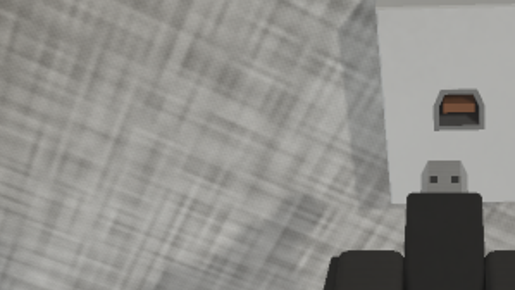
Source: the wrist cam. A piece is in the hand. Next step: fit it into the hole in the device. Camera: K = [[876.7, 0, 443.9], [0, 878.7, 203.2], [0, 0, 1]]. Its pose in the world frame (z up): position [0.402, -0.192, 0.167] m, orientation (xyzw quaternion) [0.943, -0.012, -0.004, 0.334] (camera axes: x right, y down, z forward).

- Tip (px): (444, 176)
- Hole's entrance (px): (459, 110)
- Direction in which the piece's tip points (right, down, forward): [0.00, -0.63, 0.78]
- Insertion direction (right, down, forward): [0.00, -0.63, 0.78]

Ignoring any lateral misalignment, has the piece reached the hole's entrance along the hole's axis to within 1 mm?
No
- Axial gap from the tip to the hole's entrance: 32.9 mm
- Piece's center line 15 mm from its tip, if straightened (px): (444, 233)
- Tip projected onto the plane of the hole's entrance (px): (444, 77)
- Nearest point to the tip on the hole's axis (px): (461, 210)

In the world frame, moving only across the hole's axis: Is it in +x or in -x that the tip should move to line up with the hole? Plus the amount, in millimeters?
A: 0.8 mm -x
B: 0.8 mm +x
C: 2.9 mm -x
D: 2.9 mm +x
D

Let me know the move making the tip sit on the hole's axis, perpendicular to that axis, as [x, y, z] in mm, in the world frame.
[2.9, -7.8, 0.0]

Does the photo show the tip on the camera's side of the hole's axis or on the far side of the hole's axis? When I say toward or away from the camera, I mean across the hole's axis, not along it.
Camera's side

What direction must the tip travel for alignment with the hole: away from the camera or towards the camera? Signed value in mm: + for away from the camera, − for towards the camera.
7.7

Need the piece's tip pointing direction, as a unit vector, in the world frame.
[0.00, 0.00, -1.00]

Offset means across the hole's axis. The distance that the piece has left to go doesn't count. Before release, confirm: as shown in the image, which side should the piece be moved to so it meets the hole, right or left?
Right

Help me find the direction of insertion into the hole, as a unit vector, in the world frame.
[0.00, 0.00, -1.00]
